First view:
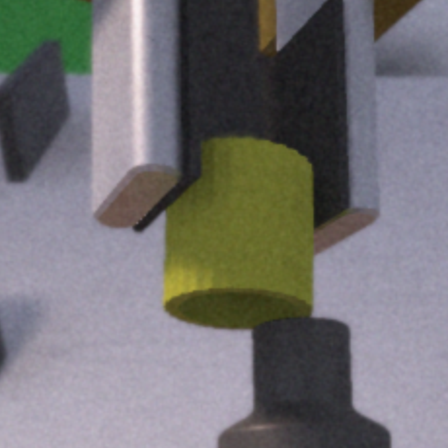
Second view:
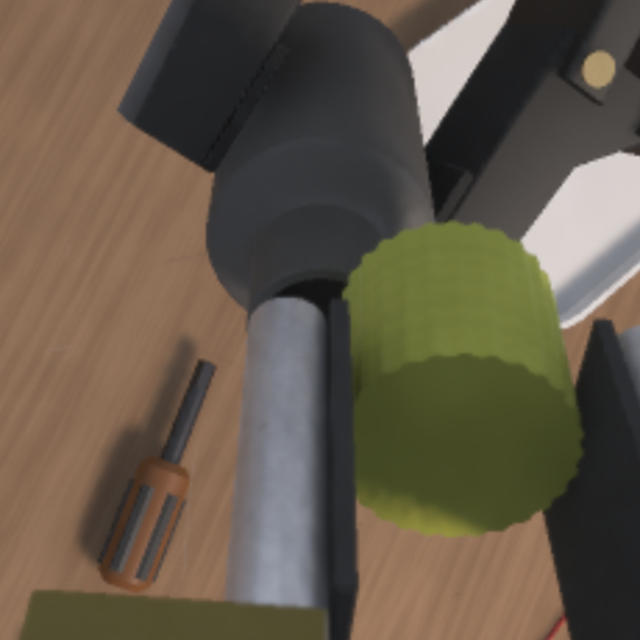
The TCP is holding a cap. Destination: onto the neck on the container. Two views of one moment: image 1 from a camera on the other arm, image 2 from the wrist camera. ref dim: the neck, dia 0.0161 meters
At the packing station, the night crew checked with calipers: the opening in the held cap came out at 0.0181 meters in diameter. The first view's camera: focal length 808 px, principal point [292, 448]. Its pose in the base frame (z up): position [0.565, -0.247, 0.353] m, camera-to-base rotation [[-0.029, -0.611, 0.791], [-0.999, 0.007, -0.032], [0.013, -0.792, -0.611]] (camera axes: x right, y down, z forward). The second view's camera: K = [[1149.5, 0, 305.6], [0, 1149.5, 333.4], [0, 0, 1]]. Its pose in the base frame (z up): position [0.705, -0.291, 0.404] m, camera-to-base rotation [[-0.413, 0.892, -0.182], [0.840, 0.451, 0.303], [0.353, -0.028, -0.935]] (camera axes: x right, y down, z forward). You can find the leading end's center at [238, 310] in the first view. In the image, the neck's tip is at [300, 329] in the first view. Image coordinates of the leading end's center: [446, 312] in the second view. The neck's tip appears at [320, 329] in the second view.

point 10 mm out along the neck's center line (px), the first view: [299, 269]
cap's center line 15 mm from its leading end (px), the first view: [240, 215]
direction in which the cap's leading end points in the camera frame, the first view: [-0.01, 0.99, -0.12]
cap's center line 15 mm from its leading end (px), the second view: [454, 403]
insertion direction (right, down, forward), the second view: [0.01, -0.60, 0.80]
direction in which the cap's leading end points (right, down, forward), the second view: [0.05, -0.60, 0.80]
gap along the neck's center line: 0.6 mm
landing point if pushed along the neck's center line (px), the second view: [446, 309]
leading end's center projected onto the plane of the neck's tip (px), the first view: [238, 314]
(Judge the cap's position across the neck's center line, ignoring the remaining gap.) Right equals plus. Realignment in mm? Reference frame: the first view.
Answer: 9.7 mm
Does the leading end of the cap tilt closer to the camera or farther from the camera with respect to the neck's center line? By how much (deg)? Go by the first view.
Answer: 1° closer
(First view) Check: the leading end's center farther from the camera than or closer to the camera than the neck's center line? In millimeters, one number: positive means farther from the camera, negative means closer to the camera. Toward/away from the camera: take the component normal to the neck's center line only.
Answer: -9.7
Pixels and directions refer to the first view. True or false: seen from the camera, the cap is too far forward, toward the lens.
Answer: True
